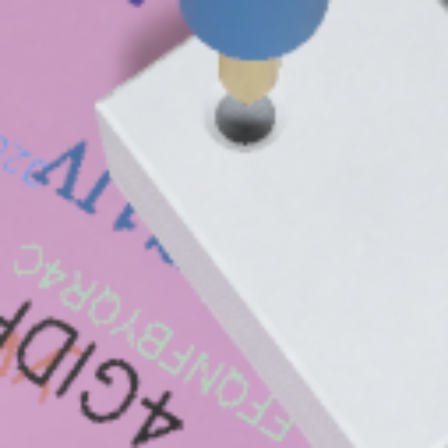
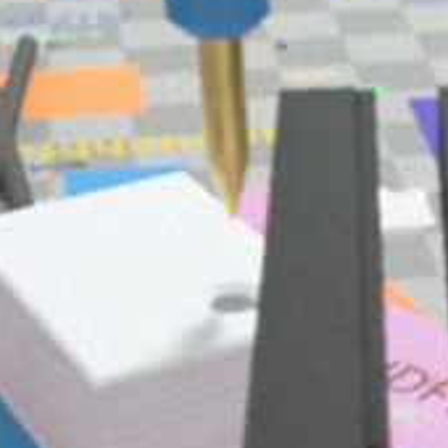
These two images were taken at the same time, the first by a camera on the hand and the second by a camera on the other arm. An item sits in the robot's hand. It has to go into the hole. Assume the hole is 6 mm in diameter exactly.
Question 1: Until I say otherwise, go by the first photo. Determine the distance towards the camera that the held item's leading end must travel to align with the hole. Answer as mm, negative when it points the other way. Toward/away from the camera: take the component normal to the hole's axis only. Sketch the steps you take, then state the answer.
The first photo: bottom at (246, 102), hole at (245, 111)
The second photo: bottom at (232, 219), hole at (232, 296)
Let g be the gap along the axis, d the offset away from the first photo's camera, and s the offset to the right in the first photo
s ≈ 0.2 mm
In the first photo it looks 0.8 mm out along the axis: 0.37 g + 0.93 d = 0.8
In the second photo it looks 9.7 mm out along the axis: 0.87 g - 0.48 d + 0.07 s = 9.7
Solving: g = 9.5 mm, d = -2.9 mm
=> -2.9

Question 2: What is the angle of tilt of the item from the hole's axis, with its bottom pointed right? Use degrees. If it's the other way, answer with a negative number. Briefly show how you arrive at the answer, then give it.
Bottom at (246, 102)
20 mm back along its center line: (251, 21)
If it were straight, that would be at (242, 13)
The difference has a component of 8.6 px right
At about 11.76 px/mm, that's 8.6 / 11.76 = 0.7 mm
Its rear end leans asin(0.7 / 20) = 2° that way, so its bottom points left
=> -2

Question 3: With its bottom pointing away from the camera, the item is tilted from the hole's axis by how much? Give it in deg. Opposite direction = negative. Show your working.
If it were straight, the item would be seen about 22° from end-on
It's seen about 20° from end-on
Its rear end leans 22 - 20 = 2° towards the camera, so its bottom points away from the camera
=> 2

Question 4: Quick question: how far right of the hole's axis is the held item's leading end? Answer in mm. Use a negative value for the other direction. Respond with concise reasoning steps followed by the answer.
Bottom at (246, 102), hole at (245, 111)
Gap along the axis ≈ 9.5 mm
Pushed straight in, it lands at (248, 139)
Its miss has a component of 1.8 px right
Scale that way ≈ 10.22 px/mm
Offset = 1.8 / 10.22 = 0.2 mm
=> 0.2
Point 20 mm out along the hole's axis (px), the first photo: (241, 28)
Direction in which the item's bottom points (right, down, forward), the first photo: [-0.04, 0.41, 0.91]
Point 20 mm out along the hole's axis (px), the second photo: (228, 152)
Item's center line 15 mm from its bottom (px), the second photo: (224, 107)
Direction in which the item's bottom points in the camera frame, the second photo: [0.03, 0.90, 0.44]
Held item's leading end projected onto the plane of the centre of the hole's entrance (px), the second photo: (234, 285)

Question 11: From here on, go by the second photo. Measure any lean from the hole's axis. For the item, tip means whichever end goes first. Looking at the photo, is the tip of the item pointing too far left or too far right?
It's pointing too far right.

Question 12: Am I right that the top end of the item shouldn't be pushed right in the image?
No
